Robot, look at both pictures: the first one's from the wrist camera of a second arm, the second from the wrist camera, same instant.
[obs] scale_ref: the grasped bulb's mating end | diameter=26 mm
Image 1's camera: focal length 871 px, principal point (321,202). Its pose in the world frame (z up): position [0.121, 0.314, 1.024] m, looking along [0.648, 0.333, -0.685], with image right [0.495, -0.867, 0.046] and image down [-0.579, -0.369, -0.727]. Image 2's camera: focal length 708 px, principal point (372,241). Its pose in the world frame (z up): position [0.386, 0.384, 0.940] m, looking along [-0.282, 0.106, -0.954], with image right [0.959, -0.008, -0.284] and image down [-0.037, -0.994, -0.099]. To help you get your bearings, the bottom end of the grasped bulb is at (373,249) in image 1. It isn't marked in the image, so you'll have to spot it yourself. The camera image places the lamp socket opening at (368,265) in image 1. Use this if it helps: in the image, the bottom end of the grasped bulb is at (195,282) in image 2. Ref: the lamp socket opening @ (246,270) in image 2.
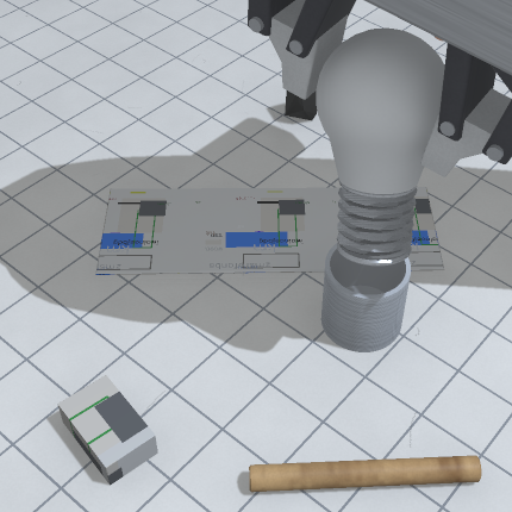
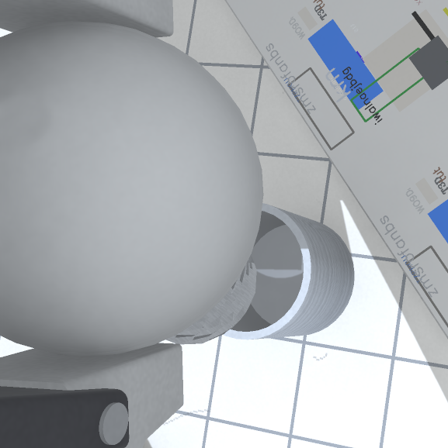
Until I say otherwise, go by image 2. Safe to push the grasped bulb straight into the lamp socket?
No. Tilt the grasped bulb's back end 12° down in the image and 16° away from the camera, pivoting on its leading end. Shift the grasped bulb 4 mm up in the image and 4 mm towards the camera. Then guide it straight in.
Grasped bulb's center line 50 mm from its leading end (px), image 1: (382,107)
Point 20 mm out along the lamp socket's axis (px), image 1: (373,225)
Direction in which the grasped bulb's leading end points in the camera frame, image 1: [-0.03, 0.92, 0.40]
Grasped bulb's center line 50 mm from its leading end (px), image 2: (107,200)
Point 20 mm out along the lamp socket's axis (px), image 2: (199,263)
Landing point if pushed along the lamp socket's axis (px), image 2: (227,284)
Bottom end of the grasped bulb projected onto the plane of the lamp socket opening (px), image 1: (370,277)
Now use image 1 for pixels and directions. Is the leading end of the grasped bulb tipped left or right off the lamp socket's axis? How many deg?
Right, 3°
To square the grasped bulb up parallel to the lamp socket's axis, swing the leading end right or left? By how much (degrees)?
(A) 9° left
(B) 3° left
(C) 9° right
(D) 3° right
B
